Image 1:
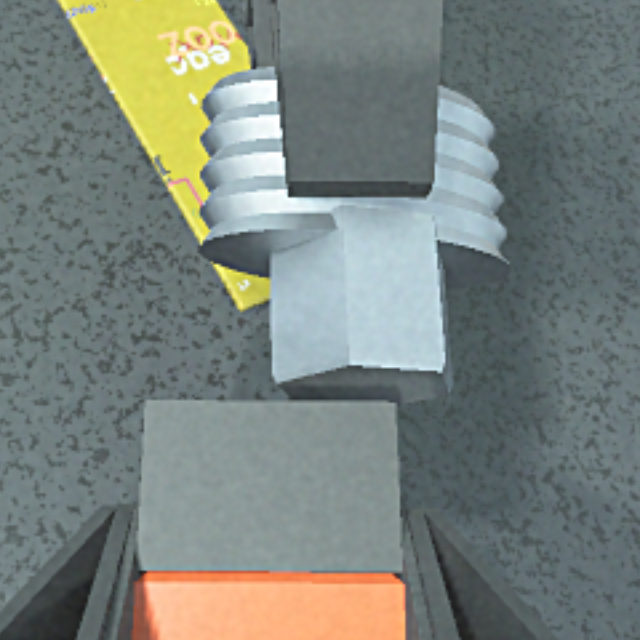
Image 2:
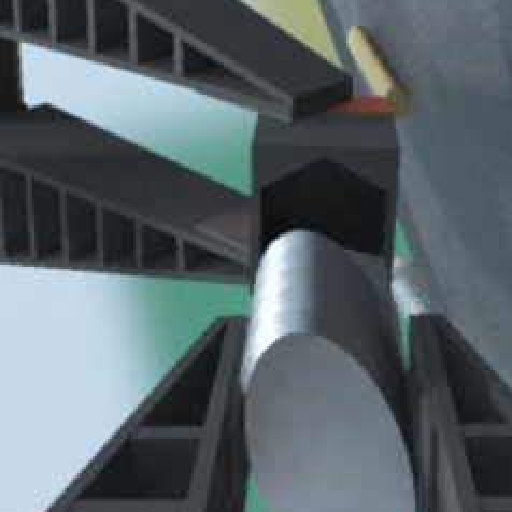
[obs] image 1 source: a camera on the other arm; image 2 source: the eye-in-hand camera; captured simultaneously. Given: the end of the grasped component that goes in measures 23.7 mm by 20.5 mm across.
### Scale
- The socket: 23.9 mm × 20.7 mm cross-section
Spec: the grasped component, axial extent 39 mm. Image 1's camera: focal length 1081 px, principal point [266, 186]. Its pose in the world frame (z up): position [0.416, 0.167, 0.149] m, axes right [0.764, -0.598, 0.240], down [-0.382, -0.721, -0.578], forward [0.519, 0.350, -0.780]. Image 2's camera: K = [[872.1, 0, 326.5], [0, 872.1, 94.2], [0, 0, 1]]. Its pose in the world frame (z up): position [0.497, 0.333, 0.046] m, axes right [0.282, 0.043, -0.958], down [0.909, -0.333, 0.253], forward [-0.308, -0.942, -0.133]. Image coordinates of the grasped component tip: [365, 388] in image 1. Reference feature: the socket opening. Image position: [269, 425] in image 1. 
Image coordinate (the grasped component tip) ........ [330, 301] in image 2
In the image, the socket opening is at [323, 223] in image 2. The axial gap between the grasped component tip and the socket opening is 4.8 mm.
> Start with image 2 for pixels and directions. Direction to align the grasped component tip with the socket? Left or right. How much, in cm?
0.11 cm left
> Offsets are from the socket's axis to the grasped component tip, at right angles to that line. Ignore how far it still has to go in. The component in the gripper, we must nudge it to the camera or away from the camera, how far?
To the camera, 11.6 mm.
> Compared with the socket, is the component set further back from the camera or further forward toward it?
Further back
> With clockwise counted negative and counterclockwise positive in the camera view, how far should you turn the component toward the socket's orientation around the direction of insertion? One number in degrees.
-17°
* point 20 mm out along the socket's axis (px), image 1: [270, 266]
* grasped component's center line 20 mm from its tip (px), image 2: [330, 374]
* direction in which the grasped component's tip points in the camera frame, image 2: [0.00, -0.29, 0.96]
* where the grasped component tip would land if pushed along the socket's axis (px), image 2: [330, 286]
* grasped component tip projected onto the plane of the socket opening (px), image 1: [366, 428]
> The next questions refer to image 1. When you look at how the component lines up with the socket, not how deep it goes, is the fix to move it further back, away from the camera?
No
